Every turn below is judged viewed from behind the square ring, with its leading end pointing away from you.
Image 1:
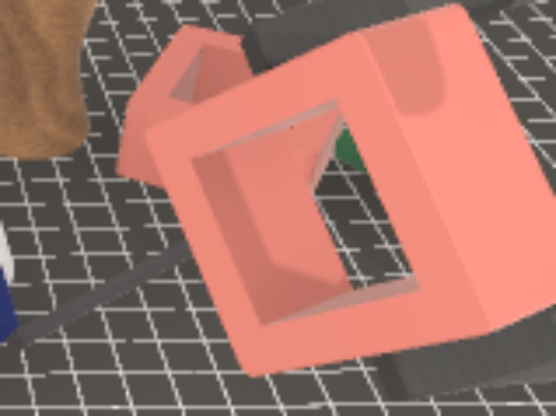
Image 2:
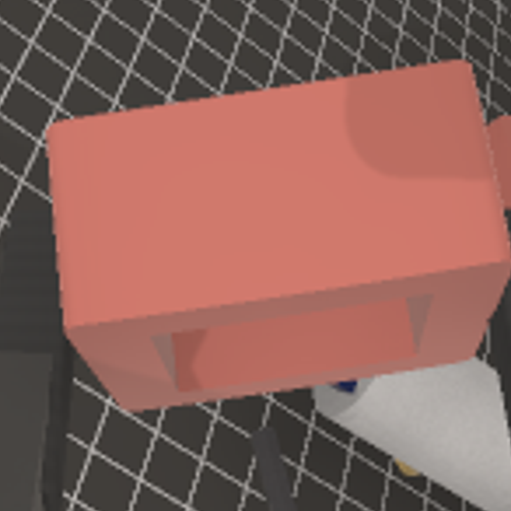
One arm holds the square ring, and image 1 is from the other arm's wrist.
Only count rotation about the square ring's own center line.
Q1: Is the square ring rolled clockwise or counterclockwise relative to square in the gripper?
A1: Counterclockwise
